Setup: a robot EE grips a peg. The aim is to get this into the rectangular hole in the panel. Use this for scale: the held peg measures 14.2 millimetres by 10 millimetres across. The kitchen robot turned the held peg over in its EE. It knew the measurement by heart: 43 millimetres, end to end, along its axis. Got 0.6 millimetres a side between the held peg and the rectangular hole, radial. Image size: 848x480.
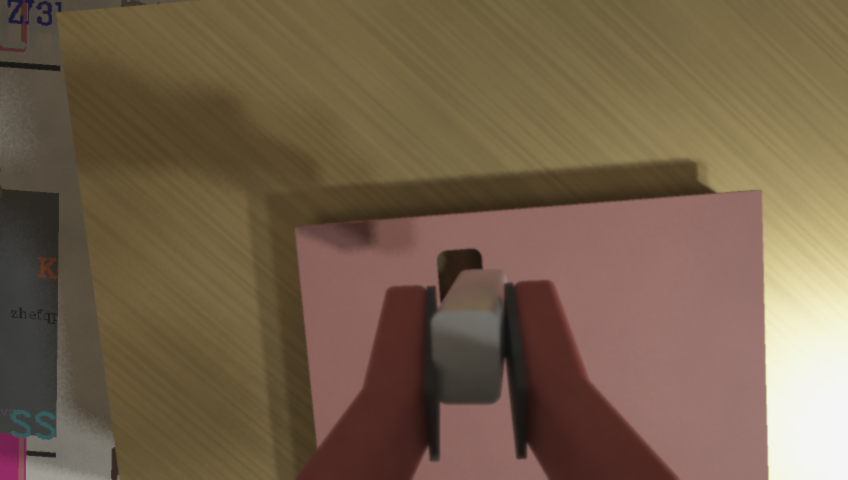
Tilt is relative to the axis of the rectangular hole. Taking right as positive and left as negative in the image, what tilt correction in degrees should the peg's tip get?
-8°
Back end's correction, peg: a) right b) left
a
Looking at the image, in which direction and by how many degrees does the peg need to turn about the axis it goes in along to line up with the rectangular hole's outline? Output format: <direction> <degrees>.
counterclockwise 2
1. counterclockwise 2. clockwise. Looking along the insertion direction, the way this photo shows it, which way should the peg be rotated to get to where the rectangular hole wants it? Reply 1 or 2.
1
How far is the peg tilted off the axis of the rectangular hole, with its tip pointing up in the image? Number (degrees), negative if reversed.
-1
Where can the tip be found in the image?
(483, 303)
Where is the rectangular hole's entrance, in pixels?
(461, 280)
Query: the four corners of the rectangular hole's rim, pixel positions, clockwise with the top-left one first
(436, 251), (481, 247), (485, 308), (440, 312)
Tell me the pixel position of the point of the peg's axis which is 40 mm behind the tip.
(467, 353)
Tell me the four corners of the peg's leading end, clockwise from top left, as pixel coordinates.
(457, 270), (506, 268), (508, 336), (460, 336)
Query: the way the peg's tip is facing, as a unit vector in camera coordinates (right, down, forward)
[0.14, -0.10, 0.98]
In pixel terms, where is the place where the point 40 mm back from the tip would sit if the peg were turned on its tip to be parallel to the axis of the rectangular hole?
(502, 357)
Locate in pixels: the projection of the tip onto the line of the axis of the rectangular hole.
(466, 303)
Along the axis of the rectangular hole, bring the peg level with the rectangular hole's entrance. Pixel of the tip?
(474, 279)
